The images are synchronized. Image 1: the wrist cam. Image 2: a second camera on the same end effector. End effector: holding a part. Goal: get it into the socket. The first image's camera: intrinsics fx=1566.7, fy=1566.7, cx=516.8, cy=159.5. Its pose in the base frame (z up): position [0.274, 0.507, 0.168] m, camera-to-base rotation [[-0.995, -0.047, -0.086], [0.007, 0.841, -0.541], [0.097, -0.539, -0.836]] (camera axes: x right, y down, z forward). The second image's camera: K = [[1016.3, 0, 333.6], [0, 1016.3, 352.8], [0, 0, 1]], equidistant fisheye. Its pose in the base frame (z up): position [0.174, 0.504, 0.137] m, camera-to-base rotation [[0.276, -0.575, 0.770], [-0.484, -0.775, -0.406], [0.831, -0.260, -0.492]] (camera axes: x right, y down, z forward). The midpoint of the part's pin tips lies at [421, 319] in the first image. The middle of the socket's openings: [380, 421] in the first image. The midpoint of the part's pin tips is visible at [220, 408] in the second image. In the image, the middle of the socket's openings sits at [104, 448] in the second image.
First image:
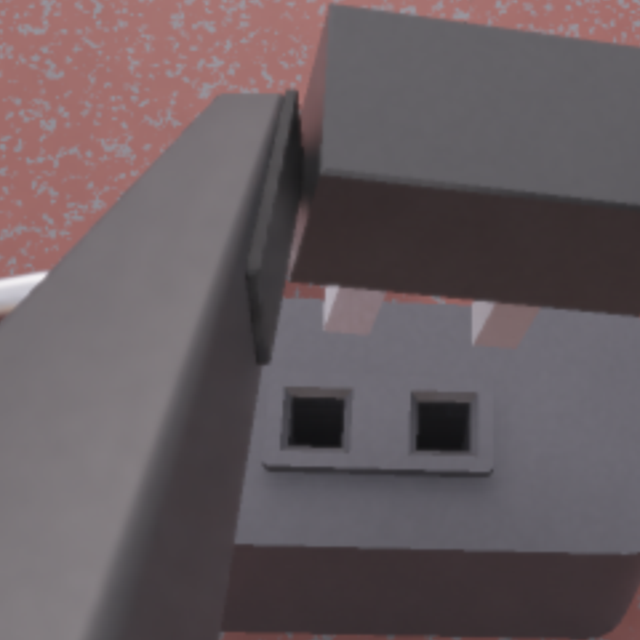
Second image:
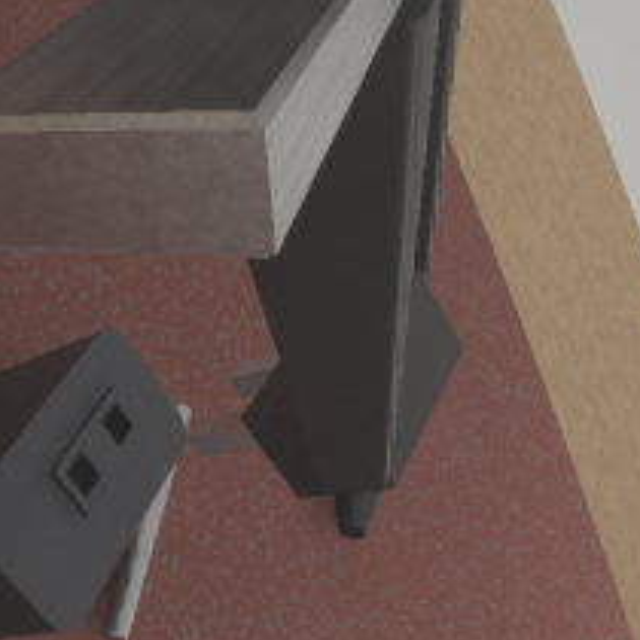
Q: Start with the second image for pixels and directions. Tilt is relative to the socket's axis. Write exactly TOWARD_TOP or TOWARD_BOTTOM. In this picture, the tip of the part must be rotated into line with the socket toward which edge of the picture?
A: TOWARD_BOTTOM

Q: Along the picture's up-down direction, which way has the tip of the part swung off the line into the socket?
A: Upward

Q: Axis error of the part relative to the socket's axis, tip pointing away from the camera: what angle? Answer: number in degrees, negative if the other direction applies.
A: +8.2

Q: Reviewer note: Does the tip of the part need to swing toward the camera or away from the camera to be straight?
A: The tip needs to swing 8.2° toward the camera.

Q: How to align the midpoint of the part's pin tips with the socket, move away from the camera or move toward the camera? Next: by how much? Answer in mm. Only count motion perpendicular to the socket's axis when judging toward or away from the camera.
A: 3.5 mm away

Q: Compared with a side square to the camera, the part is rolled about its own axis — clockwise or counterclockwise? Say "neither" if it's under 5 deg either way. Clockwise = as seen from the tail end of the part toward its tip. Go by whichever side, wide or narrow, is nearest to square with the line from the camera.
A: Counterclockwise
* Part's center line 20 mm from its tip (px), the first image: [480, 193]
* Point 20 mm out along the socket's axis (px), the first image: [386, 325]
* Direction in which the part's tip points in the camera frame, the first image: [-0.25, 0.52, 0.81]
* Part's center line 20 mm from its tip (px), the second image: [335, 386]
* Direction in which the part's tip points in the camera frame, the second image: [-0.77, 0.17, 0.61]
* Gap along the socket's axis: 26.1 mm
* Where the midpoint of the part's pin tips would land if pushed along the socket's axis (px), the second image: [87, 447]
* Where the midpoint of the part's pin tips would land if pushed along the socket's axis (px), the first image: [408, 445]
